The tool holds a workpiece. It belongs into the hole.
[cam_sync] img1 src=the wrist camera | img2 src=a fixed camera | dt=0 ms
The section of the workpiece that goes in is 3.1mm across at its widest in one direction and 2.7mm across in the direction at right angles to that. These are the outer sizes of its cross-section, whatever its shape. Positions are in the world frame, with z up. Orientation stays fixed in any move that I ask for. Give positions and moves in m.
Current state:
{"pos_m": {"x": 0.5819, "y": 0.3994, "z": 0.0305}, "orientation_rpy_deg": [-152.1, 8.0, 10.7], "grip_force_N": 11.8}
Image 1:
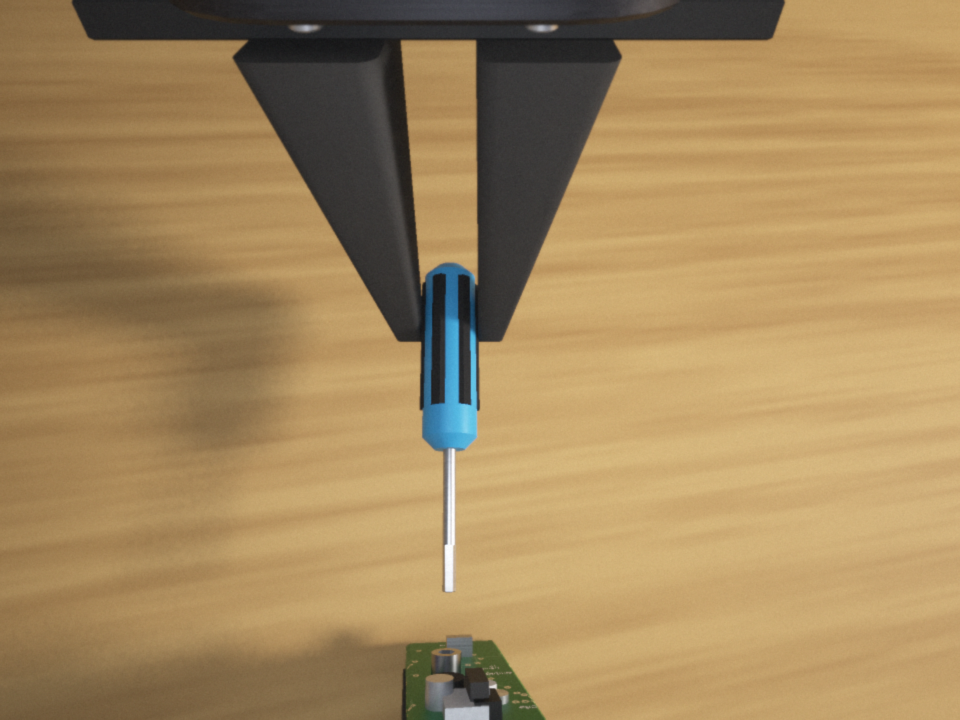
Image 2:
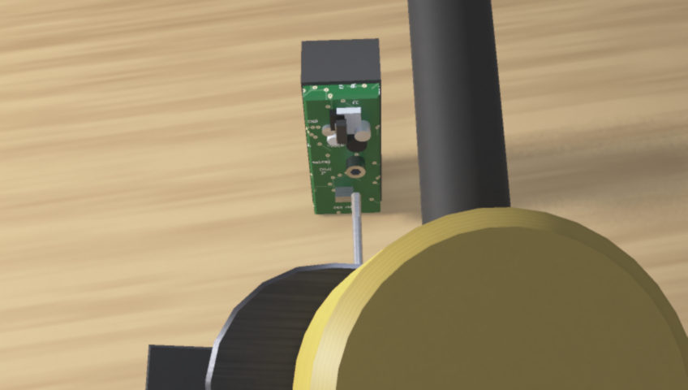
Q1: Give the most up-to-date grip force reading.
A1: 11.8 N
